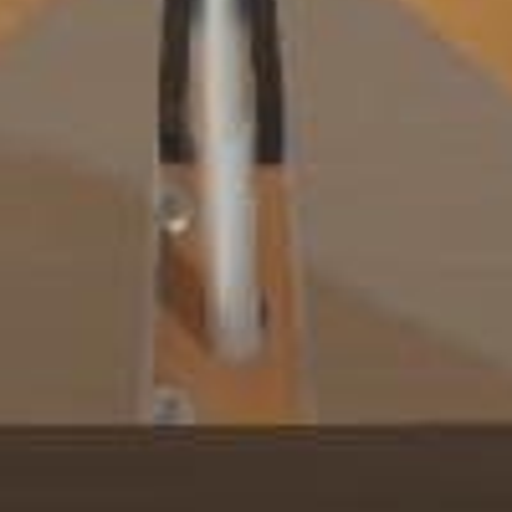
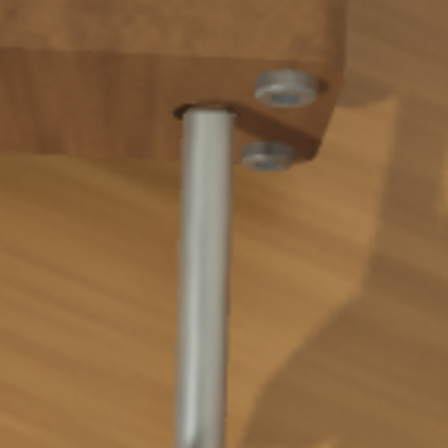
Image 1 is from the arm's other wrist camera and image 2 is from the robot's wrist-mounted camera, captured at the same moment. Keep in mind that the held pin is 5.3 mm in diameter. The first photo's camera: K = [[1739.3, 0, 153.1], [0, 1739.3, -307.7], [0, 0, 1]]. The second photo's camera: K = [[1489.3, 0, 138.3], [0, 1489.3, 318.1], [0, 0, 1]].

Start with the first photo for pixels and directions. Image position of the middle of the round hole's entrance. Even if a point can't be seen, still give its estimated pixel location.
[235, 312]

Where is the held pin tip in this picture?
[232, 341]

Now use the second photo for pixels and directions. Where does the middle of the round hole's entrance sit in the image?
[205, 113]

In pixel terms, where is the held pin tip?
[209, 109]

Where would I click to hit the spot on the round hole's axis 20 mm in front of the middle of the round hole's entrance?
[196, 305]

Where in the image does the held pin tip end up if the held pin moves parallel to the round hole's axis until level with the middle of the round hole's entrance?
[209, 103]

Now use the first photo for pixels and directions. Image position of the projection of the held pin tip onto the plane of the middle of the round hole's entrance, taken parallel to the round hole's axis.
[232, 343]

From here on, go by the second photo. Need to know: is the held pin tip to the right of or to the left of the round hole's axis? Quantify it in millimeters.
0.4 mm right

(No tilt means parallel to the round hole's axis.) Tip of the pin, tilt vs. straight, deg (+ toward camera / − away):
12°

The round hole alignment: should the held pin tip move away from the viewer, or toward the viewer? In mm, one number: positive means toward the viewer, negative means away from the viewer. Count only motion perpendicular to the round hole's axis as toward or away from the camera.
-3.2

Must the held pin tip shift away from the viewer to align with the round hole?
Yes

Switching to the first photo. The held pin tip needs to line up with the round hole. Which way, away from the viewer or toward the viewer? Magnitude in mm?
3.3 mm away
